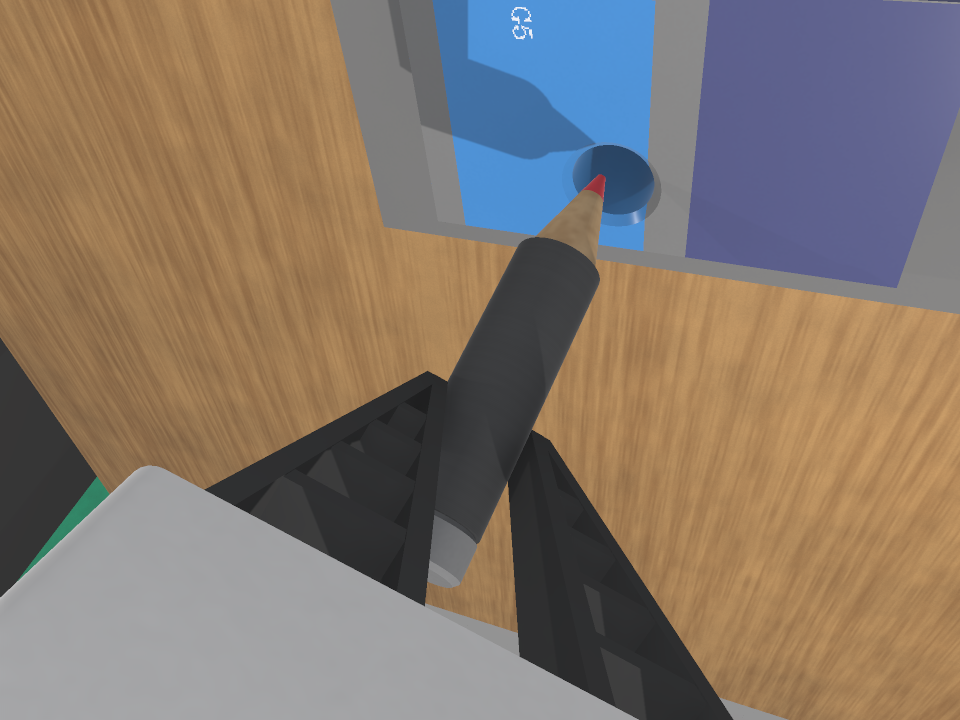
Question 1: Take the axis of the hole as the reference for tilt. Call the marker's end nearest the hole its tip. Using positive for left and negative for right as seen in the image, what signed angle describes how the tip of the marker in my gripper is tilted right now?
-3°
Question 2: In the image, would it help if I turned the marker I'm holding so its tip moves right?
No
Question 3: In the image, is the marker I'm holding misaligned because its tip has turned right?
Yes
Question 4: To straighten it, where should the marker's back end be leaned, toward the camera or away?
It should be leaned toward the camera.
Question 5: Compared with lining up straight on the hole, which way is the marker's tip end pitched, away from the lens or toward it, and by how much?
Toward the lens, 15°
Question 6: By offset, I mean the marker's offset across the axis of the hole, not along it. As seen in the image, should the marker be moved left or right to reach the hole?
Right
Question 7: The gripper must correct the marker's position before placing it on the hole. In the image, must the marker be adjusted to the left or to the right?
To the right
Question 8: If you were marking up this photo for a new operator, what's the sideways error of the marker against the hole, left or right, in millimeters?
Left, 2.4 mm
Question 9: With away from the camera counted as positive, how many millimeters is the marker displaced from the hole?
-6.5 mm
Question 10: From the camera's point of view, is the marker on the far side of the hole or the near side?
The near side
